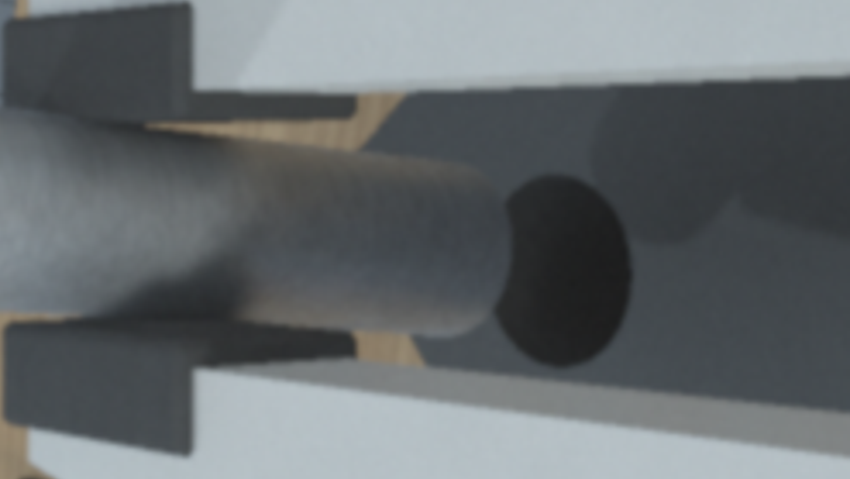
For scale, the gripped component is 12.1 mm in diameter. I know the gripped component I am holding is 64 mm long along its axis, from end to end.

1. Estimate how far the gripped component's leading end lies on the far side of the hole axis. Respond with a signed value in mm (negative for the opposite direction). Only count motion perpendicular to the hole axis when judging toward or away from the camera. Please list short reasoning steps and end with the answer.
Tip at [454, 249], hole at [556, 270]
Gap along the axis ≈ 12.8 mm
Pushed straight in, it lands at [576, 245]
Its miss has a component of 22.2 px towards the camera
Scale that way ≈ 10.32 px/mm
Offset = 22.2 / 10.32 = 2.2 mm
=> -2.2
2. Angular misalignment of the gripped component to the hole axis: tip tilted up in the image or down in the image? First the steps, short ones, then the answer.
Tip at [454, 249]
30 mm back along its center line: [111, 219]
If it were straight, that would be at [111, 262]
The difference has a component of 43.5 px up in the image
At about 16.22 px/mm, that's 43.5 / 16.22 = 2.7 mm
Its rear end leans asin(2.7 / 30) = 5° that way, so its tip points down in the image
=> Down
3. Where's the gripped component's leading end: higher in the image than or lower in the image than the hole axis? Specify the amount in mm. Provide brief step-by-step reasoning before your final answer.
Tip at [454, 249], hole at [556, 270]
Gap along the axis ≈ 12.8 mm
Pushed straight in, it lands at [576, 245]
Its miss has a component of 24.9 px up in the image
Scale that way ≈ 13.55 px/mm
Offset = 24.9 / 13.55 = 1.8 mm
=> Higher, 1.8 mm
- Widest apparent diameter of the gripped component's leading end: 154 px
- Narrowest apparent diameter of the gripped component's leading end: 110 px
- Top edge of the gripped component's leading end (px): [454, 173]
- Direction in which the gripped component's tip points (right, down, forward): [0.79, 0.09, 0.60]
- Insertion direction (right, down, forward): [0.79, 0.00, 0.61]
